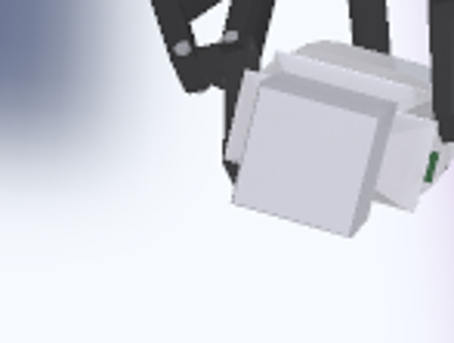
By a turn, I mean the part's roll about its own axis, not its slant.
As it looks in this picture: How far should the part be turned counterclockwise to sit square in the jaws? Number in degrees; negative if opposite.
28
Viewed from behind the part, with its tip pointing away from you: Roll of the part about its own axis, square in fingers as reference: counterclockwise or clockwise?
counterclockwise
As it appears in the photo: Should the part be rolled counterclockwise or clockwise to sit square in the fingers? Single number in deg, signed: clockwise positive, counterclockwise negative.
-28
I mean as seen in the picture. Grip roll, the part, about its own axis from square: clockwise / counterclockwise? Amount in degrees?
28 degrees clockwise
